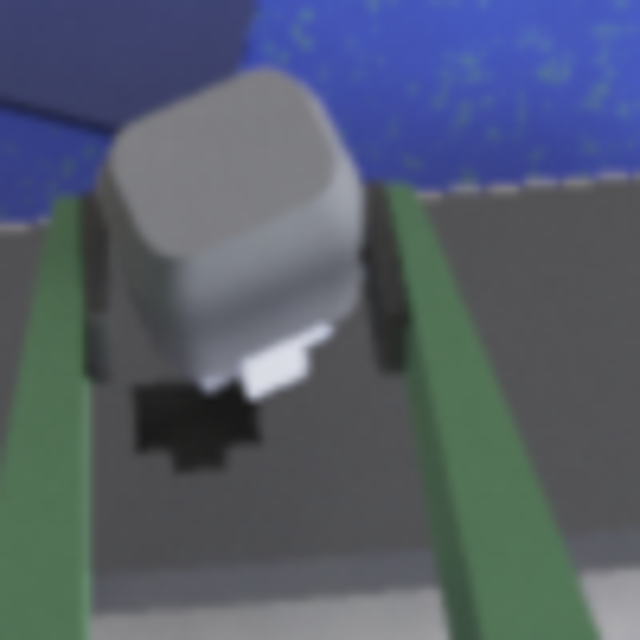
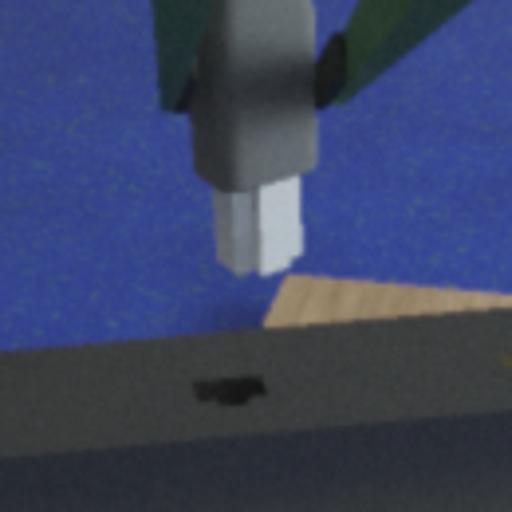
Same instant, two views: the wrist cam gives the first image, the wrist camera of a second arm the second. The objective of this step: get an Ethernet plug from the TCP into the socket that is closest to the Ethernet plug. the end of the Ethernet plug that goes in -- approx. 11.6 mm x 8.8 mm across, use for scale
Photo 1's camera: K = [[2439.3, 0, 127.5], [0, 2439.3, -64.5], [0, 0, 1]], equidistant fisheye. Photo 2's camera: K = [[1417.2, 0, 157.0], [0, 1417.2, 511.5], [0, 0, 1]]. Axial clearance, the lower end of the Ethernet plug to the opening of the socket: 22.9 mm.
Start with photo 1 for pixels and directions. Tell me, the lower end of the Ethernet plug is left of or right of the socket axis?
Right
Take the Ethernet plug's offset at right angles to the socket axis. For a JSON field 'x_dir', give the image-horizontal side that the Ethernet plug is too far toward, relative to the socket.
right
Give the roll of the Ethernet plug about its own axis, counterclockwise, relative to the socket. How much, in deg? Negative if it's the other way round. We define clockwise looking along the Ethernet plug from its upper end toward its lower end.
+20
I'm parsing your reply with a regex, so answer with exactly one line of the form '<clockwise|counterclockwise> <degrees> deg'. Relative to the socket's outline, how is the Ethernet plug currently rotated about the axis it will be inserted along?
counterclockwise 20 deg
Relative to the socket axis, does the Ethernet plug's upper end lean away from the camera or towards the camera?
Towards
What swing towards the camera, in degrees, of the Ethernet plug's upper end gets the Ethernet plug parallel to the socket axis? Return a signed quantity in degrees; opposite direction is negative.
-2
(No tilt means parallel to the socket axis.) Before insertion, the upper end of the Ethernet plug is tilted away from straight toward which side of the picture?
Left
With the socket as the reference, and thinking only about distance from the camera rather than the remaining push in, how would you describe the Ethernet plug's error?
Further from the camera than the target
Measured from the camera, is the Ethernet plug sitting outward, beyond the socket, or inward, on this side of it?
Outward
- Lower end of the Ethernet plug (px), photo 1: (250, 329)
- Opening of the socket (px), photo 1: (195, 414)
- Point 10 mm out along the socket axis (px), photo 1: (194, 384)
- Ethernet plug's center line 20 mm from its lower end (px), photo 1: (239, 263)
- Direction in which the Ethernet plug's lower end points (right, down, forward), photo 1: [0.09, 0.41, 0.91]
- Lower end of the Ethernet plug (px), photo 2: (258, 258)
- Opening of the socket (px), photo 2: (229, 388)
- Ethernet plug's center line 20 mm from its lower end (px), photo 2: (253, 138)
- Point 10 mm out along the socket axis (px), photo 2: (229, 335)
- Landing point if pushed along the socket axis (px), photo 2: (257, 383)
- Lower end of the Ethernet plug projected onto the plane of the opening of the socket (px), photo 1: (247, 401)
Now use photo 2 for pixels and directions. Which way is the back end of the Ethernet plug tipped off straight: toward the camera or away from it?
The back end is tipped toward the camera.
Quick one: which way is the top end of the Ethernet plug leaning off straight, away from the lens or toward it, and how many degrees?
Toward the lens, 3°
